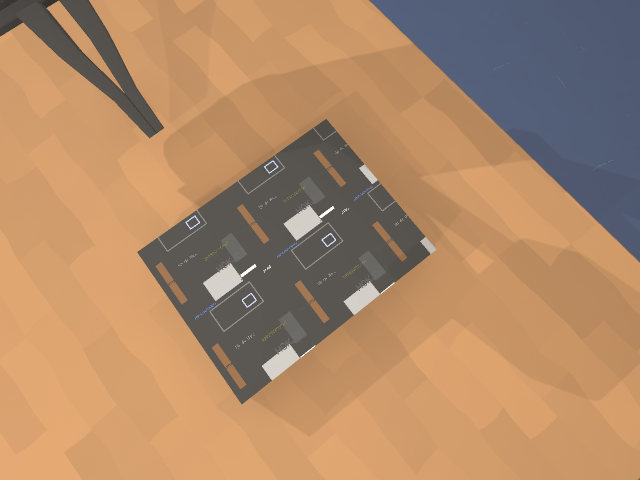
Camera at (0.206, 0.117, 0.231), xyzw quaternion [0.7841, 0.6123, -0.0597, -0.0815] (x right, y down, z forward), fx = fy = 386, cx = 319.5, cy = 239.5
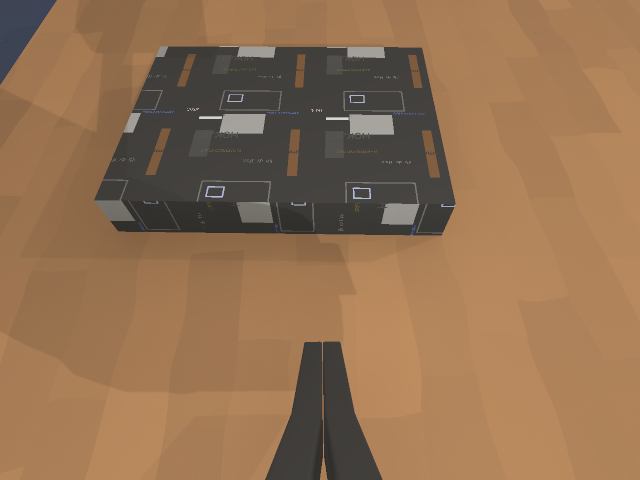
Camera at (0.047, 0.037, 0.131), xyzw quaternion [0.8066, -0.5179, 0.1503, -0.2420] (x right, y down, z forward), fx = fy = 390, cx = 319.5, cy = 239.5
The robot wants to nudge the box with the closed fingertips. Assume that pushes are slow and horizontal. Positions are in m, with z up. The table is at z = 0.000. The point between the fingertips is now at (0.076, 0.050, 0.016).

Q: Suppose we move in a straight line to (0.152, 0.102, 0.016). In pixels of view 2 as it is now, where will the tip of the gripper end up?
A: (285, 144)

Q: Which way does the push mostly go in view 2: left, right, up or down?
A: up

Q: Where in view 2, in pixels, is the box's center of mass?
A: (285, 130)

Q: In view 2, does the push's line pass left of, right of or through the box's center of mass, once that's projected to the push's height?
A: Through it

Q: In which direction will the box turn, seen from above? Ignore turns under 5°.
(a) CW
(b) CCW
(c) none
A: c

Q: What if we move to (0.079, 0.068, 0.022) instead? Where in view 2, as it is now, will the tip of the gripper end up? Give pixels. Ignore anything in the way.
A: (272, 323)

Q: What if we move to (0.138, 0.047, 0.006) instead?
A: (395, 225)
